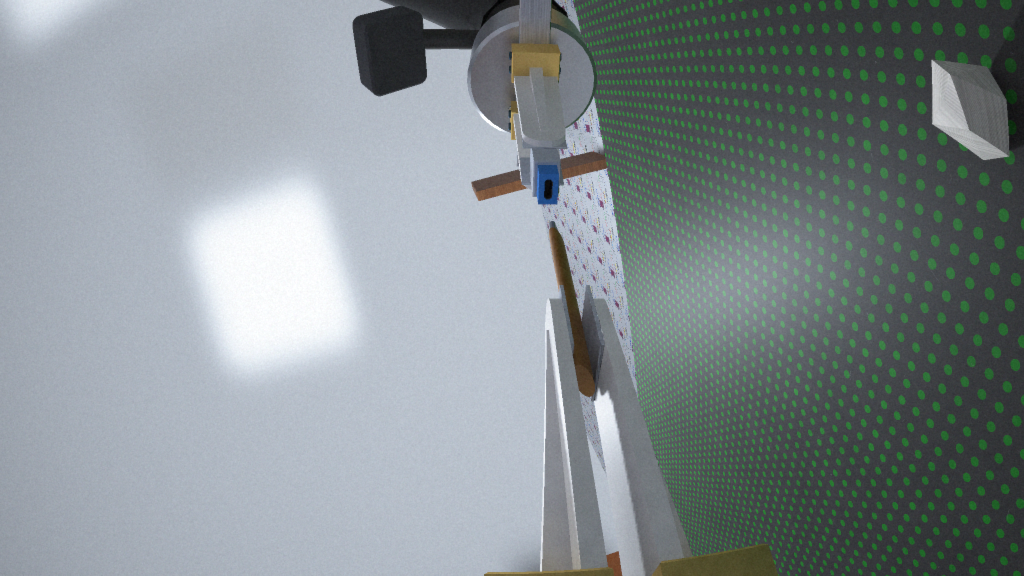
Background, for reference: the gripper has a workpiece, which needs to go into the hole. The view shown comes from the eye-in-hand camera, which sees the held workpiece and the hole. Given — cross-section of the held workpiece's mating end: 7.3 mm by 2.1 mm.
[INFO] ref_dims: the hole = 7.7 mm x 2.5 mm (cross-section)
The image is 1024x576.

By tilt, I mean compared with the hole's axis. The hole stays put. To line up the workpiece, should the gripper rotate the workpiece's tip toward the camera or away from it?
Rotate the tip 2° toward the camera.
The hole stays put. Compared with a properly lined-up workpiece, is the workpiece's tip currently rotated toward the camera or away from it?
The tip is rotated 2° away from the camera.
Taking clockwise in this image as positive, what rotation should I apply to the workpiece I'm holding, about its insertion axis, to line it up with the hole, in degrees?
+22°
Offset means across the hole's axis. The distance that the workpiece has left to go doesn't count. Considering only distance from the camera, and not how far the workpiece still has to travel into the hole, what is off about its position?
It is too far from the camera
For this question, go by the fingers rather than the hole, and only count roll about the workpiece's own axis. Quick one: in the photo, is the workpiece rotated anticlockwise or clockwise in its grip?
It's rotated anticlockwise in its grip.
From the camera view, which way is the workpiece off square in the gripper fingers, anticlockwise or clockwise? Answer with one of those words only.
anticlockwise
